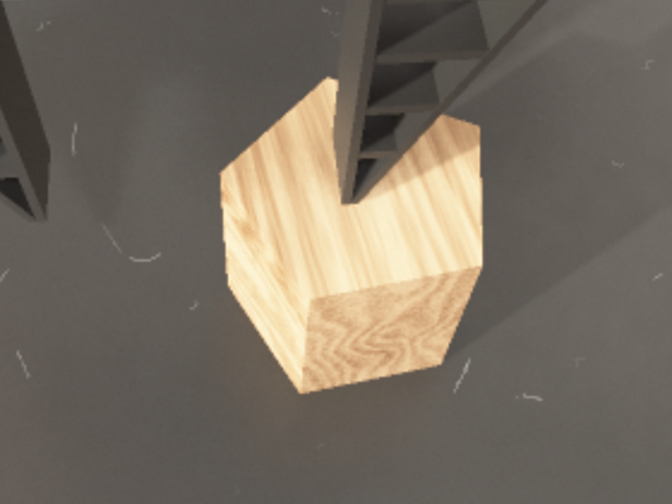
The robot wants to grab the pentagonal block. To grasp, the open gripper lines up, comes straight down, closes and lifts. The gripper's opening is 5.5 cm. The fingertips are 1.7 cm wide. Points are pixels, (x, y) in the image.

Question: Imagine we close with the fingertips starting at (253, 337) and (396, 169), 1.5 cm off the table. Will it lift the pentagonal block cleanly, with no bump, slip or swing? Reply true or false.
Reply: true
